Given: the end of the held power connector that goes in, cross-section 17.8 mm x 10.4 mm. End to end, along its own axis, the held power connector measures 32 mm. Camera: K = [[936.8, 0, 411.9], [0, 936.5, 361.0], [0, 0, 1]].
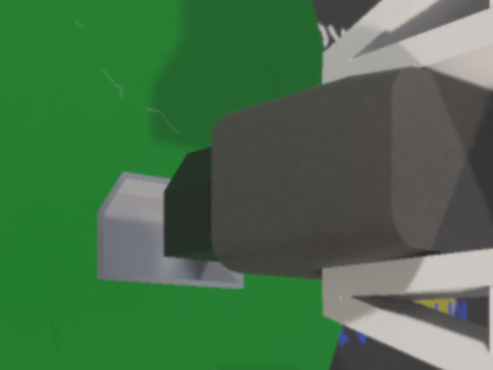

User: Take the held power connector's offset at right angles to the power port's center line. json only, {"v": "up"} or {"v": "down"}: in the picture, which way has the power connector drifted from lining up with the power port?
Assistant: {"v": "up"}
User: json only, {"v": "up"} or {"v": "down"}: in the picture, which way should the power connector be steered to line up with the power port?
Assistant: {"v": "down"}
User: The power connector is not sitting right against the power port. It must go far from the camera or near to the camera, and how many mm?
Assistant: Far from the camera, by 3.7 mm.
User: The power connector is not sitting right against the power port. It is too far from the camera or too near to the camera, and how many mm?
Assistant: Too near to the camera, by 3.7 mm.
